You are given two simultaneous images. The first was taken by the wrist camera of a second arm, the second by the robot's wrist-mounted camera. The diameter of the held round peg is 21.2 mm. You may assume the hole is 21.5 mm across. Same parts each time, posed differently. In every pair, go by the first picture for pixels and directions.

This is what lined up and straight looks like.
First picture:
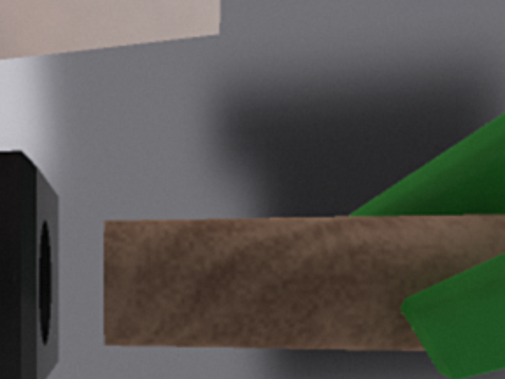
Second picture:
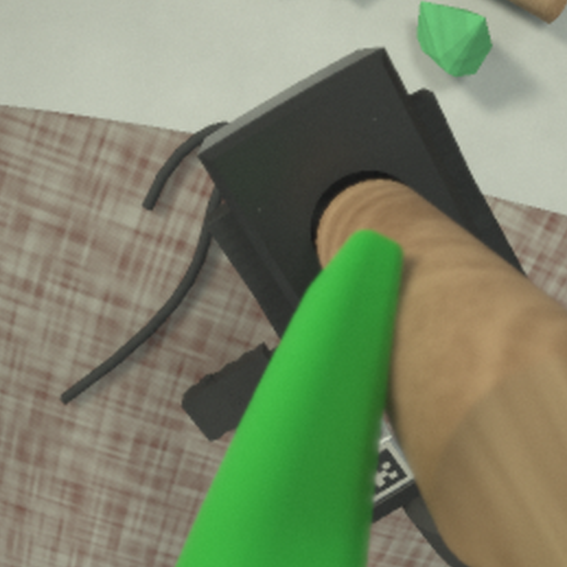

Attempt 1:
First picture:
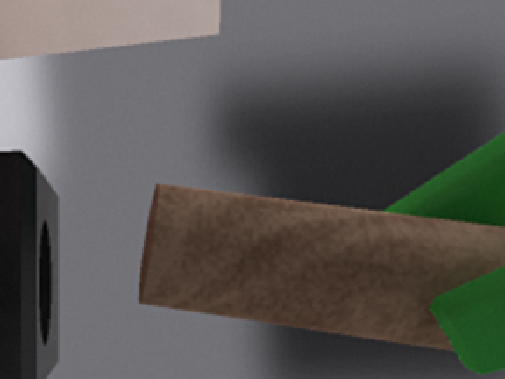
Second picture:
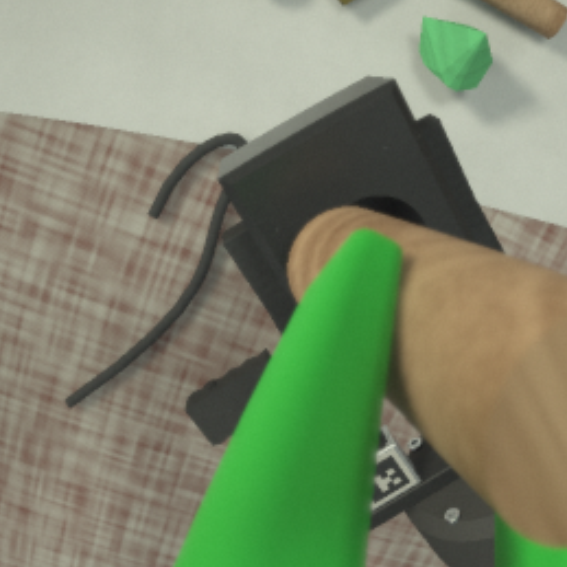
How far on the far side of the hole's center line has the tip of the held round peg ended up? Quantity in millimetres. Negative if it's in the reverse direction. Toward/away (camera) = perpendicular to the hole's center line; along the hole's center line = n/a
5.5

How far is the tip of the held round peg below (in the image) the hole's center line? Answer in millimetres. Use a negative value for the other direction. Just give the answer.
-6.7

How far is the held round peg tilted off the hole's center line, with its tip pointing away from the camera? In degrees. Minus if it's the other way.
-2
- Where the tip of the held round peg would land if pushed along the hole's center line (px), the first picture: (48, 244)
